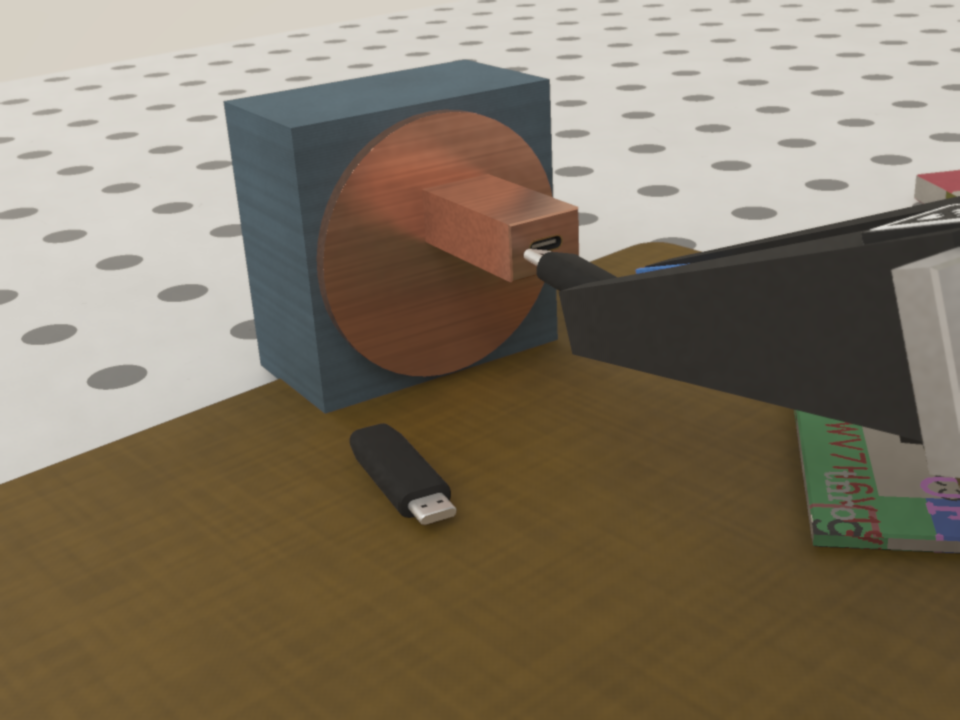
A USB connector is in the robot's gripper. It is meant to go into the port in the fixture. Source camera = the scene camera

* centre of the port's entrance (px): [545, 244]
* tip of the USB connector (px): [537, 254]
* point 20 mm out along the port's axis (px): [600, 267]
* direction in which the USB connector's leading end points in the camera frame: [-0.57, -0.41, 0.72]
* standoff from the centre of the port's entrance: 4.5 mm
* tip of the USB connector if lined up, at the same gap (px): [557, 249]
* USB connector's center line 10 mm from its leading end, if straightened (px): [564, 266]
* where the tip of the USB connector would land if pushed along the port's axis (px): [526, 249]
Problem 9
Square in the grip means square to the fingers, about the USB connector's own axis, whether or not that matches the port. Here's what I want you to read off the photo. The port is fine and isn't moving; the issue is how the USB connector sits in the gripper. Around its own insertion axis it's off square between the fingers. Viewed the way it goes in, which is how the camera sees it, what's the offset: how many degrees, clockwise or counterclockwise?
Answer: 19 degrees clockwise
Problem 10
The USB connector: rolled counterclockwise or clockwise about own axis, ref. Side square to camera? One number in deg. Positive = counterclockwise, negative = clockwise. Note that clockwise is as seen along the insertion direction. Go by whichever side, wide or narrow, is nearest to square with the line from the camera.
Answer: 18
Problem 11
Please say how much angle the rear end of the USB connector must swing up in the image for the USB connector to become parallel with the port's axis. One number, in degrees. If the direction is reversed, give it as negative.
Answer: 5
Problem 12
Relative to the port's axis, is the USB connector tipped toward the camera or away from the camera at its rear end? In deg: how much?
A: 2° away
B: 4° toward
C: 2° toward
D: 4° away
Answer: D
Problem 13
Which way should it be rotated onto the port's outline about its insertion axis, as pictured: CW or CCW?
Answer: CCW
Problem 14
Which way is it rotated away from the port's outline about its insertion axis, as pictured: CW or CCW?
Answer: CW
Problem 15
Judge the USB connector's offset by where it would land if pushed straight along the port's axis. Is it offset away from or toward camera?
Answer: Toward
